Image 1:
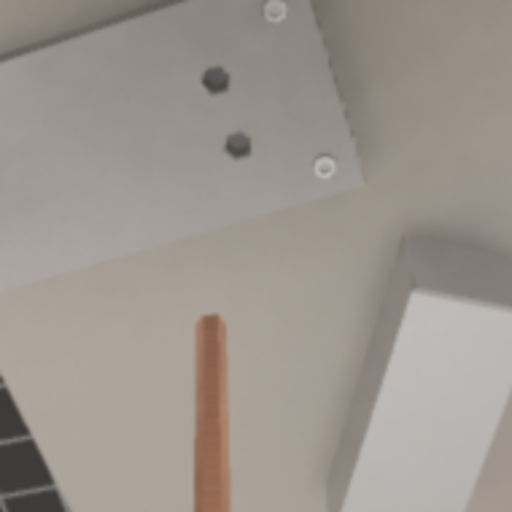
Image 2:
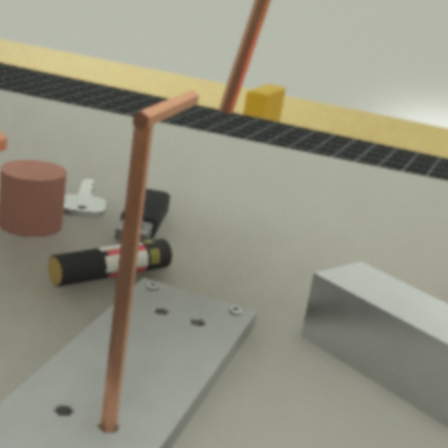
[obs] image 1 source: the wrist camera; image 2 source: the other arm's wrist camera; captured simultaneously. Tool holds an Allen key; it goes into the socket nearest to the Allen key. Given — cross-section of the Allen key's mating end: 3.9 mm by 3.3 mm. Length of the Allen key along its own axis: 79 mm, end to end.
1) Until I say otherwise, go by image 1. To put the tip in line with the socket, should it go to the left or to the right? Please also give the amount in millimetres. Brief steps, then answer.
Tip at [210, 324], socket at [238, 145]
Gap along the axis ≈ 63.0 mm
Pushed straight in, it lands at [231, 140]
Its miss has a component of 7.3 px to the left
Scale that way ≈ 6.01 px/mm
Offset = 7.3 / 6.01 = 1.2 mm
=> 1.2 mm right

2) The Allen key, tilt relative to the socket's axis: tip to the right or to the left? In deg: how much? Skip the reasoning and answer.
4° left

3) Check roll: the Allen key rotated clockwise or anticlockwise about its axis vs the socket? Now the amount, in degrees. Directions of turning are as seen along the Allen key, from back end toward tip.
Hard to tell from this view: somewhere between 25° clockwise and 4° anticlockwise. A closer look or another angle would help.

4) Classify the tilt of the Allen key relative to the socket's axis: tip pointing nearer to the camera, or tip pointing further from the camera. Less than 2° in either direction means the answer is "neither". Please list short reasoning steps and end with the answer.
If it were straight, the Allen key would be seen about 29° from end-on
It's seen about 38° from end-on
Its back end leans 38 - 29 = 9° further from the camera, so its tip points nearer to the camera
=> nearer
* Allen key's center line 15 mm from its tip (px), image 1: [211, 404]
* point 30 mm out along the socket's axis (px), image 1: [230, 220]
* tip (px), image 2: [225, 111]
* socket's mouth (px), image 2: [197, 322]
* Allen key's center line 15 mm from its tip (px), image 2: [243, 56]
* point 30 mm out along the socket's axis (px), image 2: [212, 227]
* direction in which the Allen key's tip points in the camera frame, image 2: [-0.25, 0.87, 0.42]
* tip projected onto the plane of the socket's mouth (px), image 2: [192, 321]

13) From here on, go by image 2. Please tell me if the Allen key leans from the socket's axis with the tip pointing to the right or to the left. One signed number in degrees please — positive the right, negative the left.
-9

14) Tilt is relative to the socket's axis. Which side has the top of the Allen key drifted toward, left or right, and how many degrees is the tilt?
Right, 9°
